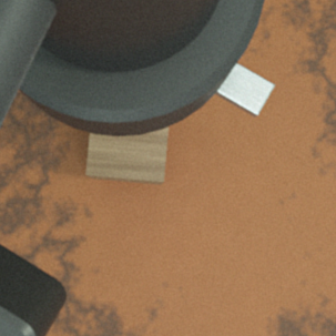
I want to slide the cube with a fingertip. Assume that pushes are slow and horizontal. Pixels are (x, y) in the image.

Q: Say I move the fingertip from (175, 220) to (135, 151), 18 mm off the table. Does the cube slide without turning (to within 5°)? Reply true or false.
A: false
